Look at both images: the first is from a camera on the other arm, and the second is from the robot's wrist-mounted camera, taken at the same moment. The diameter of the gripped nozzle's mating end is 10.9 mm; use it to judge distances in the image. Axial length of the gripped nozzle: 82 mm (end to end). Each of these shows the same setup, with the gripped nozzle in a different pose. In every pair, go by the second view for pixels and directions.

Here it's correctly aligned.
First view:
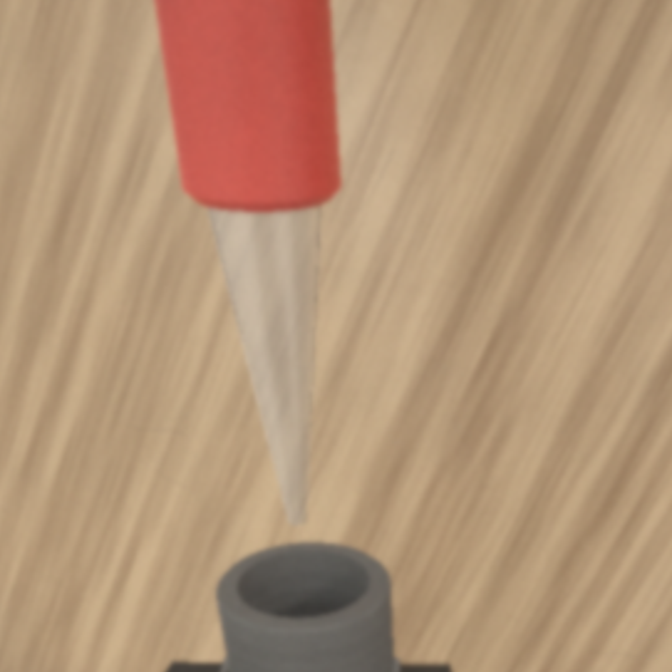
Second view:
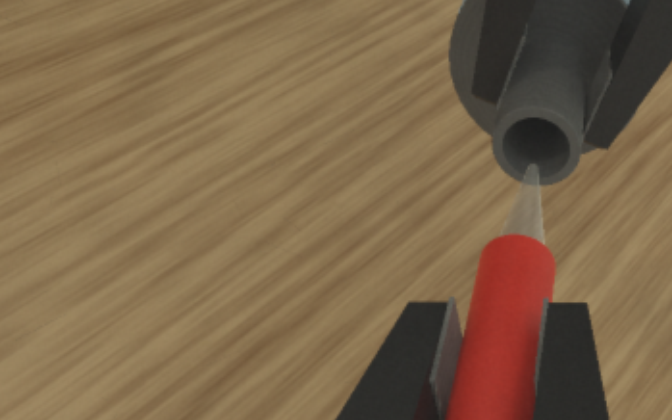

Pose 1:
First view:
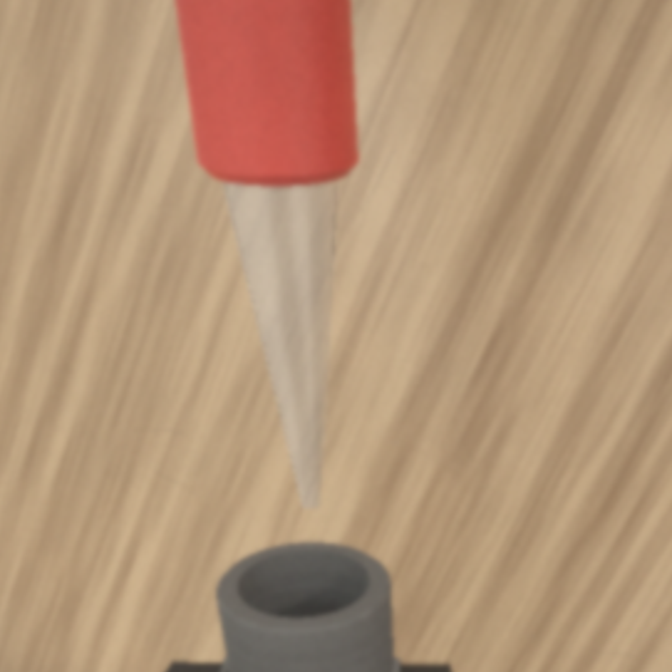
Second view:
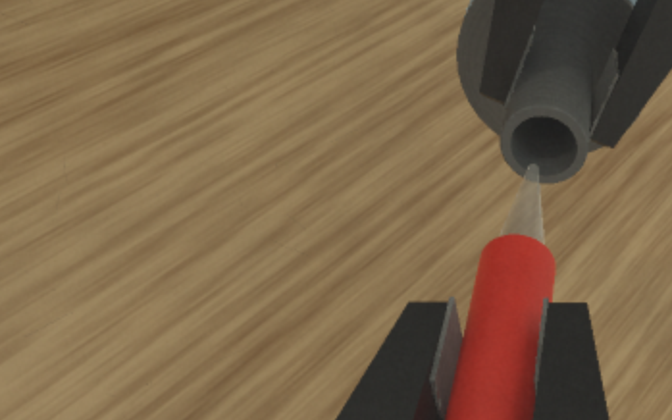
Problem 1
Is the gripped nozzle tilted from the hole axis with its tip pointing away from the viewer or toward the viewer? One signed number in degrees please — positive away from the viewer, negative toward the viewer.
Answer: 0

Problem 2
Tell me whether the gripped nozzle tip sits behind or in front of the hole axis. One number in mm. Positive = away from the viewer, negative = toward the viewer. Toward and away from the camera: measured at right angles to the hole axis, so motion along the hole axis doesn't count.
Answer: -0.5

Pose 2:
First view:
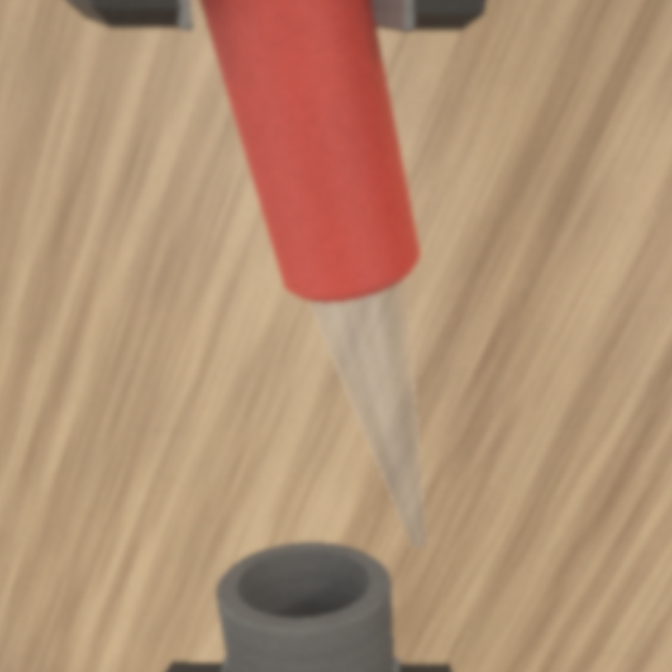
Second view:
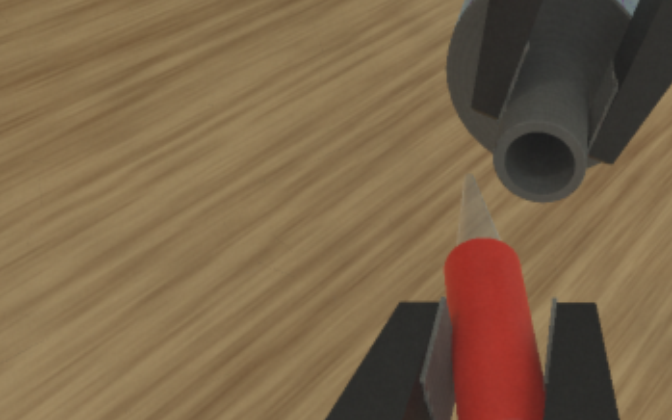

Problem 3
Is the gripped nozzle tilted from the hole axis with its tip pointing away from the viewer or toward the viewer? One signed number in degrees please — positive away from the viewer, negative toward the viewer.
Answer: 4

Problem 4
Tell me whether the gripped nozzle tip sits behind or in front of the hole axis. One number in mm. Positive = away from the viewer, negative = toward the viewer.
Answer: 7.2

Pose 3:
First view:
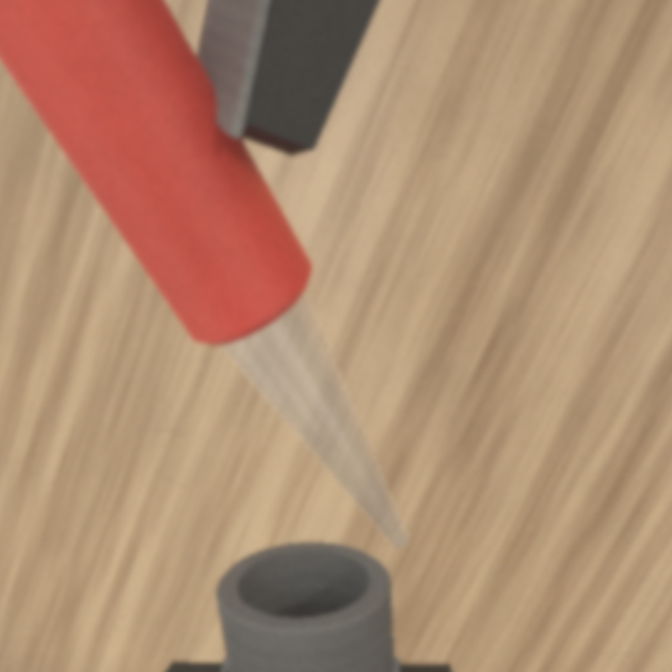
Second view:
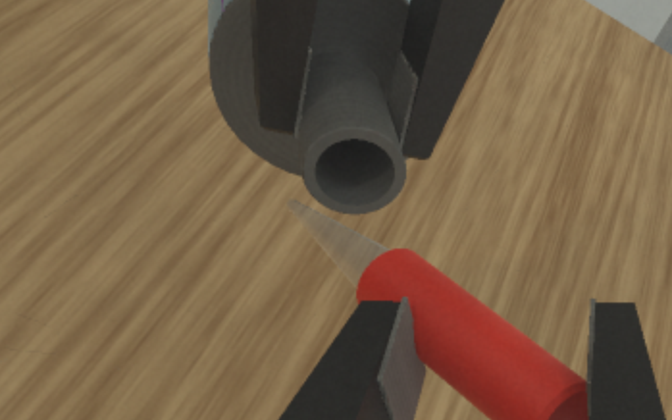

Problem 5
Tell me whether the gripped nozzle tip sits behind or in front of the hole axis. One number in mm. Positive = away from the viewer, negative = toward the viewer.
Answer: 5.3
